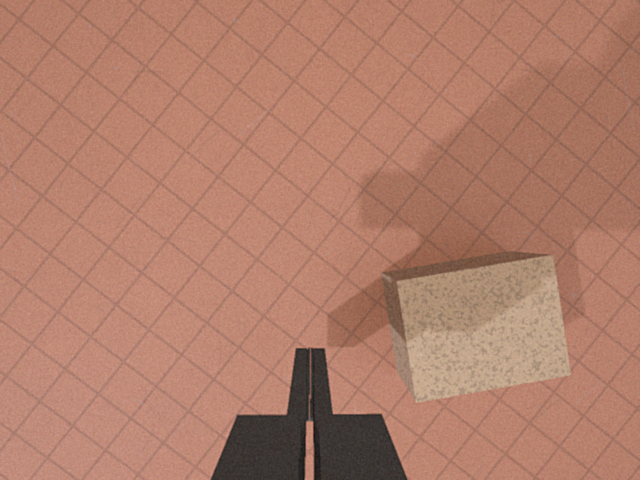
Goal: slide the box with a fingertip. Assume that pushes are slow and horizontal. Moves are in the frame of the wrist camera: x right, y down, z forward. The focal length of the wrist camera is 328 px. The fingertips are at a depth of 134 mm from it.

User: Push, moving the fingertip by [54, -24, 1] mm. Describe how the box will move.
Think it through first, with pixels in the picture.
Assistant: The push goes from [310, 365] to [440, 307].
In the picture, it goes mostly right.
The center of mass is at [467, 319].
The push's line passes above the center of mass.
Pushing right, above the center of mass, turns it clockwise.
Answer: It slides, and turns clockwise by about 15° (seen from above).
